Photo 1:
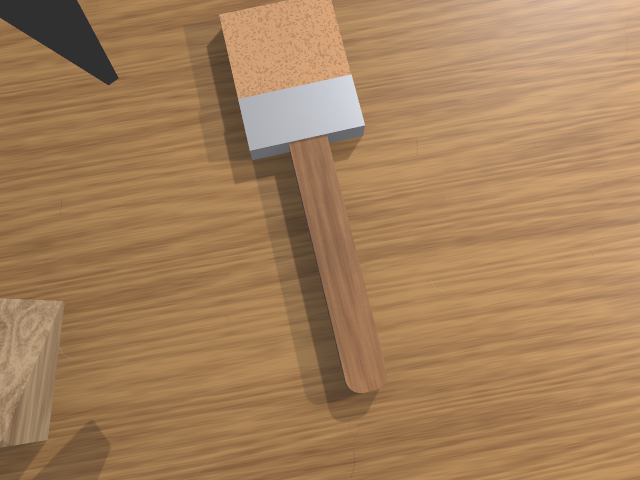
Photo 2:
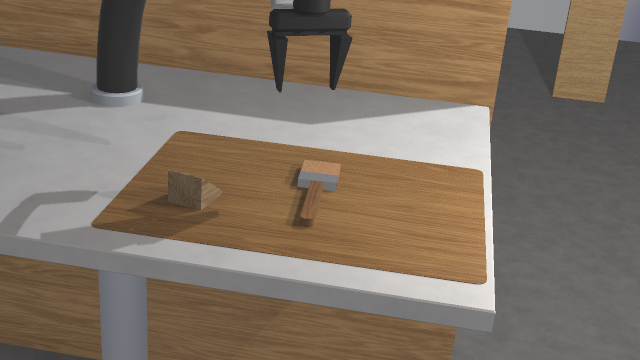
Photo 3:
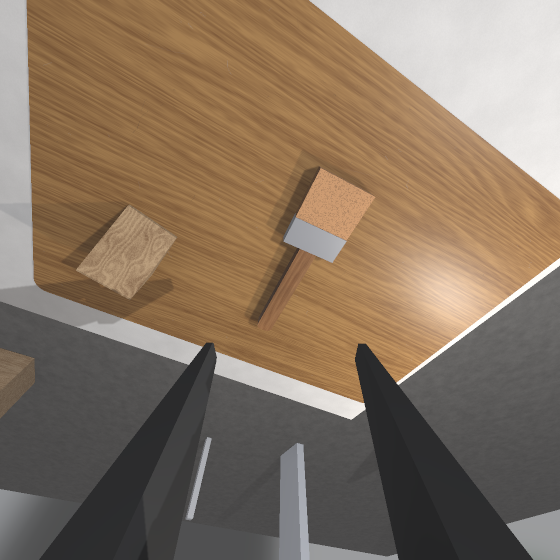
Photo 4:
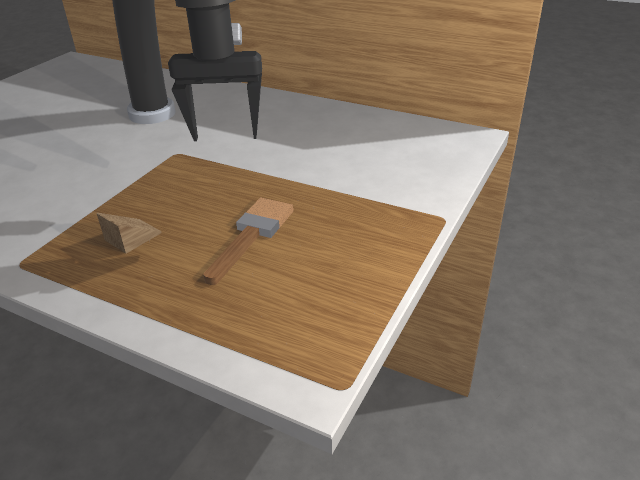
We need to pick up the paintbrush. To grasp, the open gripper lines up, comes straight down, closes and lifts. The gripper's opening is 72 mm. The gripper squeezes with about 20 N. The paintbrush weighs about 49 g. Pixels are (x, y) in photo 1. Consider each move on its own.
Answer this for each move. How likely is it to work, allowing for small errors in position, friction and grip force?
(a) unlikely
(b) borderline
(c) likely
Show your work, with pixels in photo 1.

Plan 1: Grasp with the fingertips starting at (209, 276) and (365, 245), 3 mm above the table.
Way in: clear.
The fingers overlap it by 9 mm from their tips.
Width at the pads: 20 mm
Once gripped, the pads press on it head-on.
Weight: about 49 g
Center of mass: (307, 143), 53 mm horizontally from the middle of where it's gripped
The pads can hold that.
Answer: c

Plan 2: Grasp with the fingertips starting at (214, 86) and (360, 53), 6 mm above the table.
Way in: clear.
The fingers overlap it by 6 mm from their tips.
Width at the pads: 53 mm
Once gripped, the pads press on it head-on.
Weight: about 49 g
Center of mass: (307, 143), 39 mm horizontally from the middle of where it's gripped
The pads can hold that.
Answer: c

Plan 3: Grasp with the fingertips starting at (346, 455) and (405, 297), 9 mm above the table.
Way in: clear.
The fingers overlap it by 3 mm from their tips.
They meet a corner or a slope.
That's too steep for friction to hold.
Answer: a

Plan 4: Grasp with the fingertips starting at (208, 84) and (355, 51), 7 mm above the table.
Way in: clear.
The fingers overlap it by 5 mm from their tips.
Width at the pads: 54 mm
Once gripped, the pads press on it head-on.
Weight: about 49 g
Center of mass: (307, 143), 40 mm horizontally from the middle of where it's gripped
The pads can hold that.
Answer: c

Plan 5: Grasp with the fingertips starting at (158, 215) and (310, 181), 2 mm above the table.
Way in: a finger hits the paintbrush at (307, 164).
Answer: a
